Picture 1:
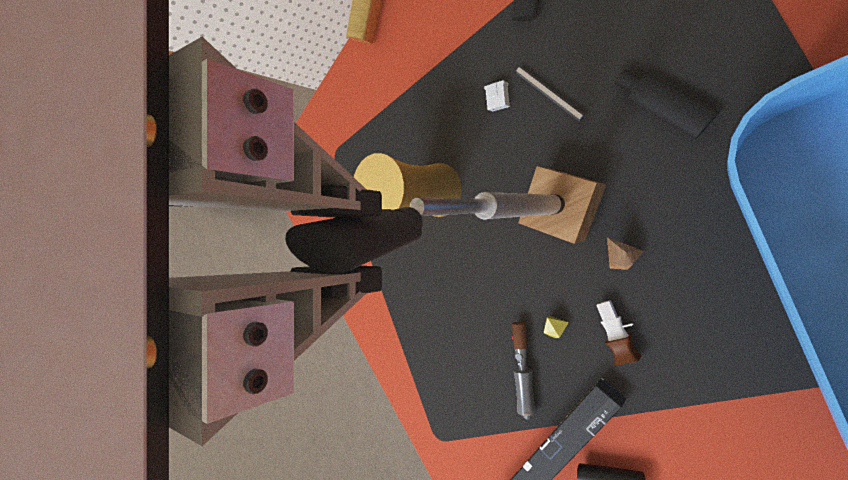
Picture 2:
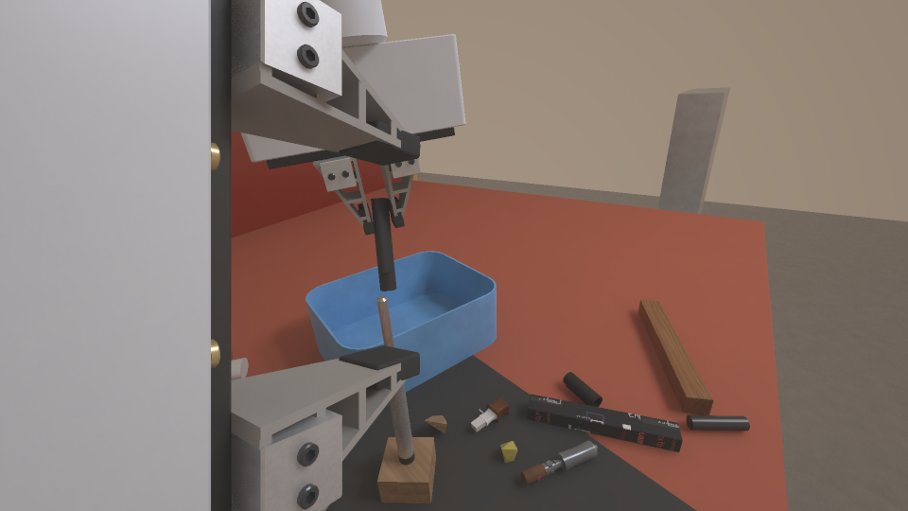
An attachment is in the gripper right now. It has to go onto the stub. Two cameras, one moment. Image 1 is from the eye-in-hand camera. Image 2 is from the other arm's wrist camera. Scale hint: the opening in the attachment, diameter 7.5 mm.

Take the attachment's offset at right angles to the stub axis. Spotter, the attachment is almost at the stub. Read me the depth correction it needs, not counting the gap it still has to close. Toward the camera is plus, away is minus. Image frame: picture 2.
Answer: +1 mm
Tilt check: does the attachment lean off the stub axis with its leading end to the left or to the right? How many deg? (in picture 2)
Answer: 3° left
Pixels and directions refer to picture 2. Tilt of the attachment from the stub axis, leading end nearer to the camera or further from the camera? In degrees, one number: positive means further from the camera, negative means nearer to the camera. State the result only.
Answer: -18
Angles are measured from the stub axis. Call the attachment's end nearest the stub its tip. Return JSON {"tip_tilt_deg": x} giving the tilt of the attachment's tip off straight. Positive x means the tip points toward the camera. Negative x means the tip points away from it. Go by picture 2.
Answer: {"tip_tilt_deg": 18}
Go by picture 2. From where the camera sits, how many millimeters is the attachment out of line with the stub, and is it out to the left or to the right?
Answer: 5 mm, to the right
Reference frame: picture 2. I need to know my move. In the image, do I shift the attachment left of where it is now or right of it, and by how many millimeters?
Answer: Left of it, 5 mm
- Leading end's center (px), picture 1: (408, 221)
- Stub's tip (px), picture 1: (414, 207)
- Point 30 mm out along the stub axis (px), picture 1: (358, 208)
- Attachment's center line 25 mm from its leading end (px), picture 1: (382, 229)
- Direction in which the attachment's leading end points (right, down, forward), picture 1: [0.31, -0.14, 0.94]
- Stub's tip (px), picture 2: (381, 297)
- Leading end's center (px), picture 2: (388, 289)
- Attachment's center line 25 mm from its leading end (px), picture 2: (384, 253)
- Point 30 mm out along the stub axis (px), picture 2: (375, 257)
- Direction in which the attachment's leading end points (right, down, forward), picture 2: [0.08, 0.99, 0.10]
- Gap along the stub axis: 5 mm
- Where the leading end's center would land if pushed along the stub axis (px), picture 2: (389, 295)
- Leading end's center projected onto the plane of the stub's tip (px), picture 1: (415, 221)
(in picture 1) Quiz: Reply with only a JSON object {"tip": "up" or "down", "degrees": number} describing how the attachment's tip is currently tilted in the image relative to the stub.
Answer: {"tip": "up", "degrees": 4}
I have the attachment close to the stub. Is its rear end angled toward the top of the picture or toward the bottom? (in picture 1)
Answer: Bottom
